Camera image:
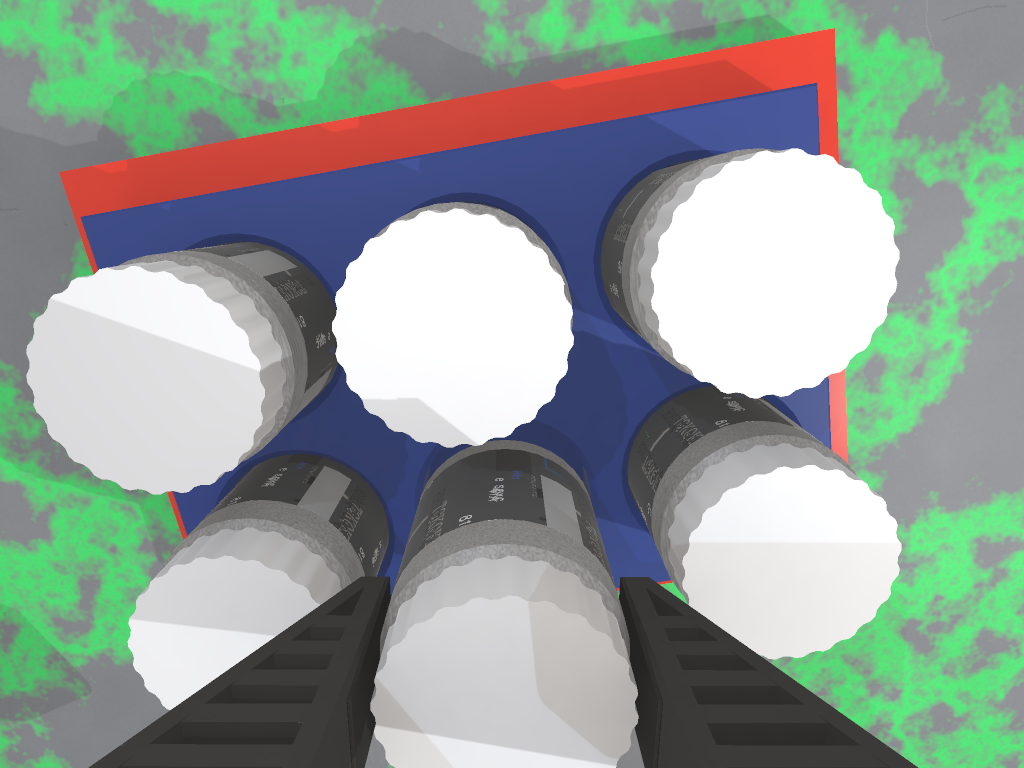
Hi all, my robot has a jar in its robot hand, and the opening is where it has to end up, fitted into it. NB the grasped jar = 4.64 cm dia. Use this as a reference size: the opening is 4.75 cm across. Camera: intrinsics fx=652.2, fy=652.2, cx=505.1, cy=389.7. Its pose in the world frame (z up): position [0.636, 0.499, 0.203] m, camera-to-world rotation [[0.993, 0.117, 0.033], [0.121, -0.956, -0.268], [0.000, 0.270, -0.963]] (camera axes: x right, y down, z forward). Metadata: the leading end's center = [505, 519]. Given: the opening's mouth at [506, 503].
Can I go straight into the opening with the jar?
Yes. It's lined up and straight, so guide it straight in.
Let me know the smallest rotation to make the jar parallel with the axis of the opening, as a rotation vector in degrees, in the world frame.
[0, 0, 0]
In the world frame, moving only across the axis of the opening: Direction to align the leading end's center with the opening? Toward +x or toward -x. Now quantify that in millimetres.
0.3 mm +x
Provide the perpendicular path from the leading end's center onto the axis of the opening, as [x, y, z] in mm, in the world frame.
[0.3, 0.4, 0.0]
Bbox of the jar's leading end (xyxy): [425, 444, 584, 589]
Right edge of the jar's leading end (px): [584, 519]
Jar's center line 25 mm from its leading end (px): [505, 569]
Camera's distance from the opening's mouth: 18.5 cm
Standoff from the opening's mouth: 9.0 mm
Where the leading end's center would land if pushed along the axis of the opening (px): [505, 504]
